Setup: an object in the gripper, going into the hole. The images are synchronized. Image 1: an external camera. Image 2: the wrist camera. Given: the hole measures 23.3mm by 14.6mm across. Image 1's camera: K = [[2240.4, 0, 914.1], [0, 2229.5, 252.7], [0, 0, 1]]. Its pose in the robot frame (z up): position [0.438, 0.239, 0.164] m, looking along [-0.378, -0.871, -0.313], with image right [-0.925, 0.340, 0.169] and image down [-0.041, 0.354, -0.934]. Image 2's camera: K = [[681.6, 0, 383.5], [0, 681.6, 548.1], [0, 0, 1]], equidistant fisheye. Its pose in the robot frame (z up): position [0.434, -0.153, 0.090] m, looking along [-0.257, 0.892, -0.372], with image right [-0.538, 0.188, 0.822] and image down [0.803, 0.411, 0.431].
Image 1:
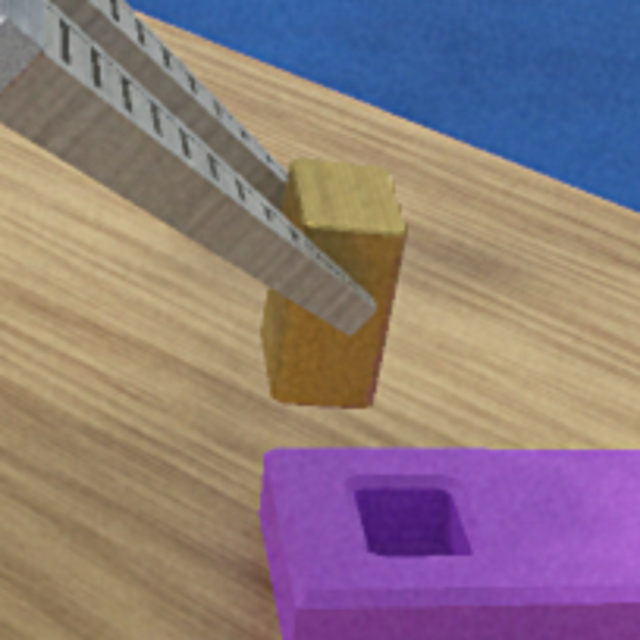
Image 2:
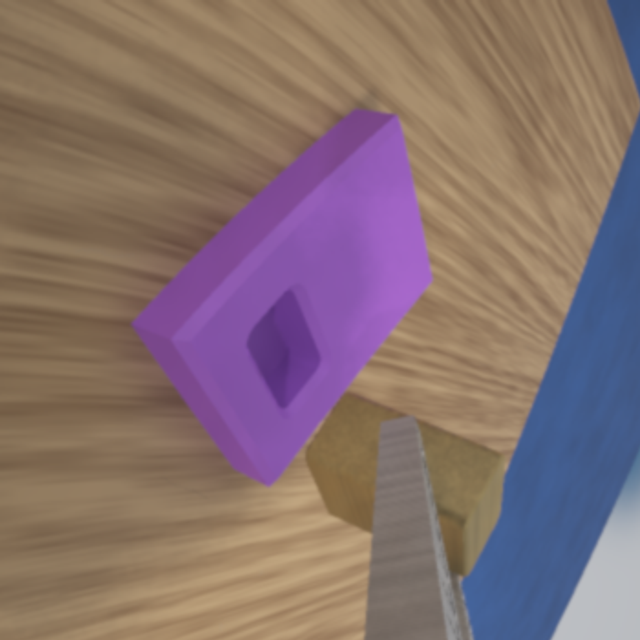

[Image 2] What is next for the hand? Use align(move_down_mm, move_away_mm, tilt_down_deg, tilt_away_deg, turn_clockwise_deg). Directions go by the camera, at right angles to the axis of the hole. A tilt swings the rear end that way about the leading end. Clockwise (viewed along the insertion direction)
align(-13.7, 7.7, 1, -6, 0)
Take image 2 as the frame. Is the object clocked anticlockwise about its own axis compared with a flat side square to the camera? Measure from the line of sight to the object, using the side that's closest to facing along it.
no
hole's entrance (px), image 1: (413,513)
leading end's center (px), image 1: (315,368)
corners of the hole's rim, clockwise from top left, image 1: (352,478), (450,478), (476,550), (372,551)
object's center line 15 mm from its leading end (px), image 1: (333,274)
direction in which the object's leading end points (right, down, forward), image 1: [-0.26, 0.90, 0.36]
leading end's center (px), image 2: (337,455)
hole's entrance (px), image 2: (292,354)
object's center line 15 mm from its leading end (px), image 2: (416,489)
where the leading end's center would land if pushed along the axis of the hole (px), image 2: (241,411)
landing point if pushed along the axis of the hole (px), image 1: (302,511)
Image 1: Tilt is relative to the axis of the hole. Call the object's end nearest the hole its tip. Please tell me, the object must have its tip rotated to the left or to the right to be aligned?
To the right.
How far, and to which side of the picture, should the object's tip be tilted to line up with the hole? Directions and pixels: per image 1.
4.6° to the right
